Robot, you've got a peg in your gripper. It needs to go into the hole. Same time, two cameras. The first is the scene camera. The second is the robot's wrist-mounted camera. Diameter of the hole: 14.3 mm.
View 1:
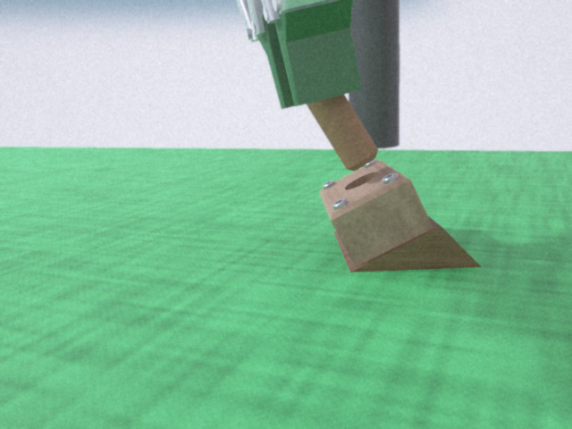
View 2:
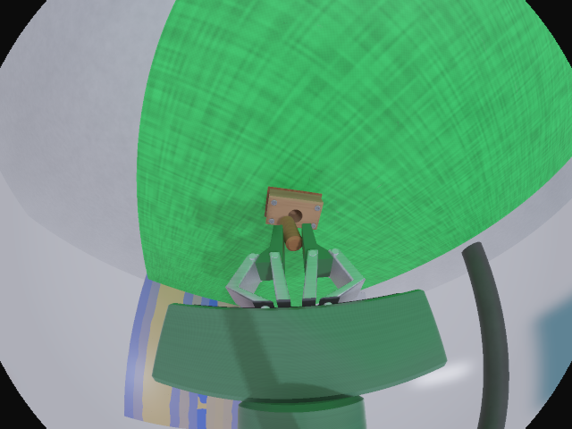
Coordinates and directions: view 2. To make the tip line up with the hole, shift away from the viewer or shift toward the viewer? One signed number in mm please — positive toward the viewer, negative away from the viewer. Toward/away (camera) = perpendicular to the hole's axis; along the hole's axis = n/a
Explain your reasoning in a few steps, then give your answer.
View 2: tip at (286, 221), hole at (295, 216)
View 1: tip at (364, 163), hole at (361, 180)
Let g be the gap along the axis, d the offset away from view 2's camera, and s the offset to the right in view 2
s ≈ -9.0 mm
In view 2 it looks 3.8 mm out along the axis: 0.46 g + 0.88 d + 0.04 s = 3.8
In view 1 it looks 5.0 mm out along the axis: 0.98 g + 0.07 d + 0.2 s = 5.0
Solving: g = 6.9 mm, d = 1.1 mm
=> 1.1

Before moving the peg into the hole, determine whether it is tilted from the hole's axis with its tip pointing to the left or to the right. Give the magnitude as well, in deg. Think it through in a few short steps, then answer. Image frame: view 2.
Tip at (286, 221)
30 mm back along its center line: (292, 237)
If it were straight, that would be at (287, 239)
The difference has a component of 4.5 px to the right
At about 1.23 px/mm, that's 4.5 / 1.23 = 3.7 mm
Its tail end leans asin(3.7 / 30) = 7° that way, so its tip points to the left
=> Left, 7 degrees

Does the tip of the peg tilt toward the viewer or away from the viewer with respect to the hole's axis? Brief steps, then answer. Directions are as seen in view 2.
If it were straight, the peg would be seen about 29° from end-on
It's seen about 26° from end-on
Its tail end leans 29 - 26 = 3° toward the viewer, so its tip points away from the viewer
=> Away
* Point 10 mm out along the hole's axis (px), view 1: (349, 158)
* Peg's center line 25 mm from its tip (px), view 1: (329, 106)
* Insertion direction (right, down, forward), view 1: [0.47, 0.86, 0.20]
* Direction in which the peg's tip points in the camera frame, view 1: [0.54, 0.84, 0.09]
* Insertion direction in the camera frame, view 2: [-0.04, -0.45, 0.89]
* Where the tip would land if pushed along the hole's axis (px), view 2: (286, 218)
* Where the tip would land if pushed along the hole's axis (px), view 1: (372, 179)

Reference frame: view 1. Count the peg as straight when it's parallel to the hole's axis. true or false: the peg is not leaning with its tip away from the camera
true

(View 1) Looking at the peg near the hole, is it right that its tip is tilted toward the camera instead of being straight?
Yes
